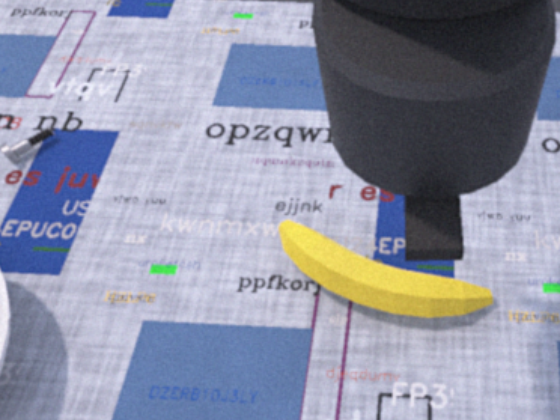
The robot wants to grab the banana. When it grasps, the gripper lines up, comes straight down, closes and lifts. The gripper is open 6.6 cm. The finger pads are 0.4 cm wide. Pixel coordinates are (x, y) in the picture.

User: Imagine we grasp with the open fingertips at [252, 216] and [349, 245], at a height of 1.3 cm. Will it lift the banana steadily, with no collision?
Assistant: No.
